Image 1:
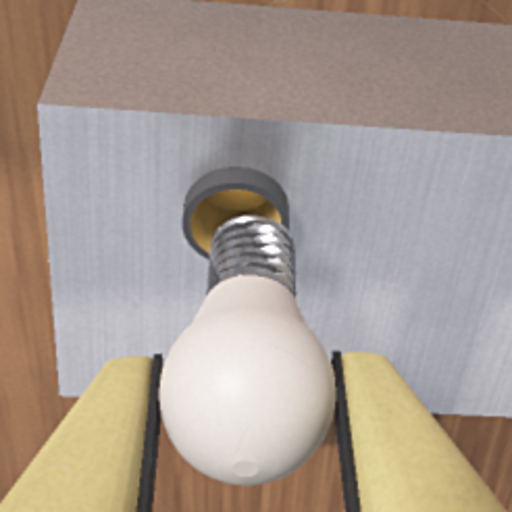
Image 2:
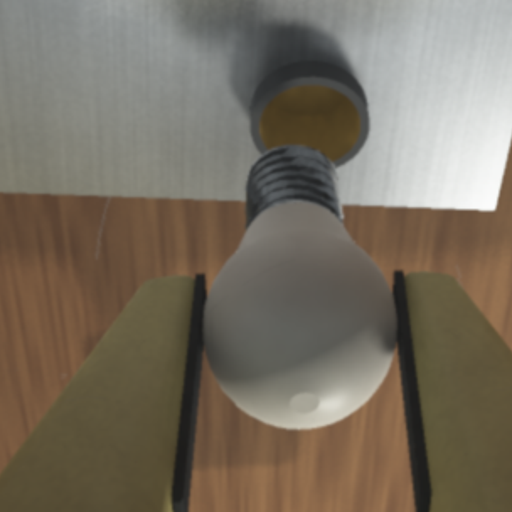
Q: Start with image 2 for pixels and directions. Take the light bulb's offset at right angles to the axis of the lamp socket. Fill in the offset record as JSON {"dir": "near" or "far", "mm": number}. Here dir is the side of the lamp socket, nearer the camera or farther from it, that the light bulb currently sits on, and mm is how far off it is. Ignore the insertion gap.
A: {"dir": "far", "mm": 2.7}
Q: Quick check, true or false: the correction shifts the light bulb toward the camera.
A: True
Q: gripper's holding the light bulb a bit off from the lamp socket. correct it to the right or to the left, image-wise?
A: to the right
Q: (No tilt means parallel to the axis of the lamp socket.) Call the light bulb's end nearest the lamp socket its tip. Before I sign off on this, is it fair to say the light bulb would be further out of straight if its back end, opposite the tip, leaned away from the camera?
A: No
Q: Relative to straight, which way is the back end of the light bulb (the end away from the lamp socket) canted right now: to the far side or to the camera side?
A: Camera side
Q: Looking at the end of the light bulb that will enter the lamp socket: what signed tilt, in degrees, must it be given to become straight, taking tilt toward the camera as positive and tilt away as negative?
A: 2°
